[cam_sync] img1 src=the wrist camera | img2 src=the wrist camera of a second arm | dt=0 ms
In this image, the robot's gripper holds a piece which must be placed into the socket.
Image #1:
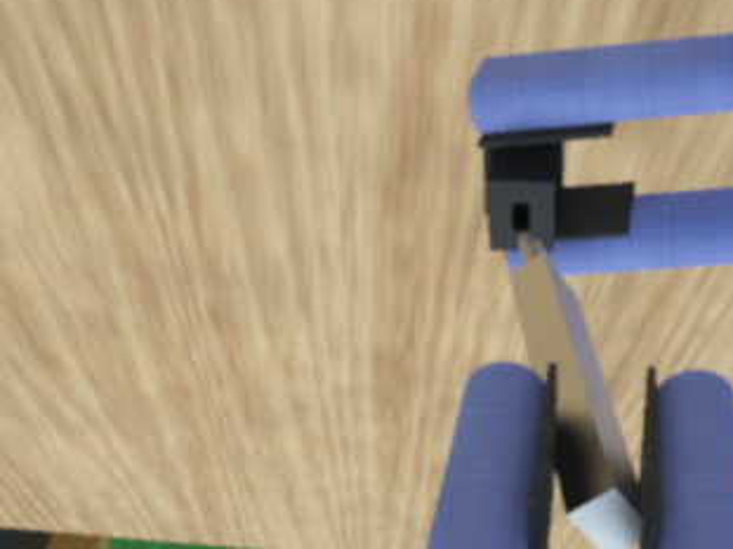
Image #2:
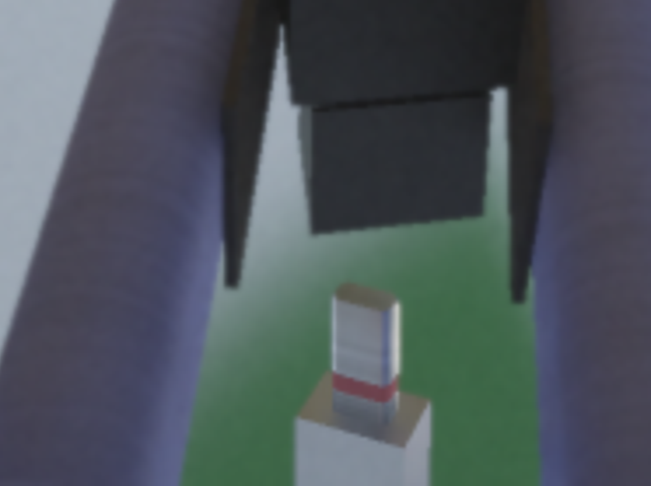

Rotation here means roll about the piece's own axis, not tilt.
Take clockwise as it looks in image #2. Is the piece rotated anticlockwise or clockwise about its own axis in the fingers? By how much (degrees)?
31 deg clockwise
